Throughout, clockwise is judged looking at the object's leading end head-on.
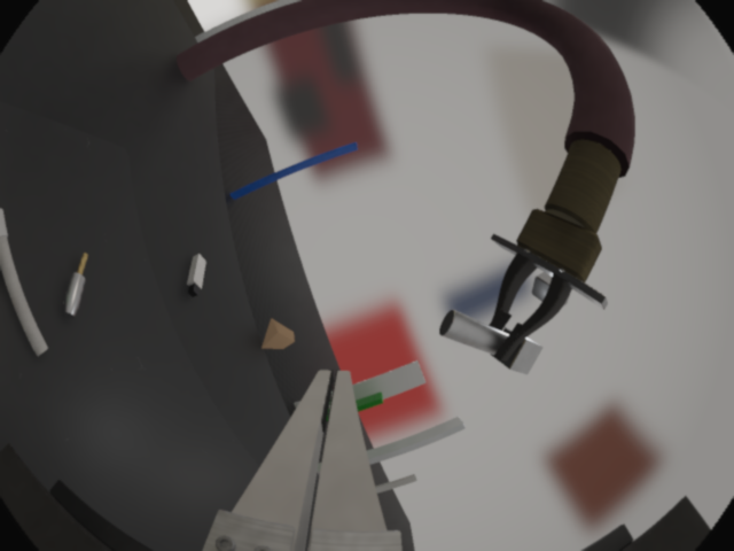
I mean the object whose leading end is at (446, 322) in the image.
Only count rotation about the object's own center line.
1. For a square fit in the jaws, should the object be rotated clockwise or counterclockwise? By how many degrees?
clockwise, 9 deg
